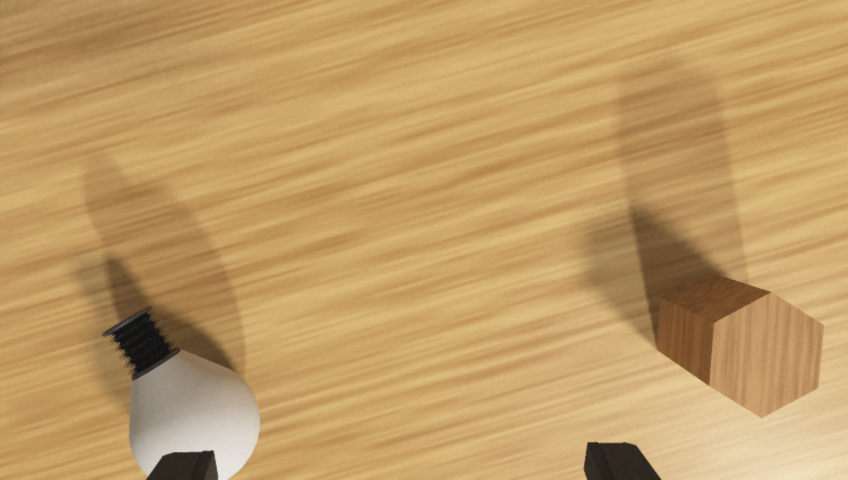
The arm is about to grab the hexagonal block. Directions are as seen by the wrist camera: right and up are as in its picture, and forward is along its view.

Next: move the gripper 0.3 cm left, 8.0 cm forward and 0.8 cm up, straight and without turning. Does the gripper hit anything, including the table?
No.

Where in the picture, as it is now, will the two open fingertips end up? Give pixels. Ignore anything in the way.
(295, 338) and (506, 335)

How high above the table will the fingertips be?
3.8 cm

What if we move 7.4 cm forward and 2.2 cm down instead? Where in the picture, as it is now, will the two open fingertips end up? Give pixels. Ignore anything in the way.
(301, 451) and (519, 446)

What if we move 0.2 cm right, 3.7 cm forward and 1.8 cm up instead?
(277, 323) and (552, 319)

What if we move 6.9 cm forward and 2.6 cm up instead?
(297, 279) and (522, 276)

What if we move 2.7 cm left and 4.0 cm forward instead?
(151, 402) and (421, 396)
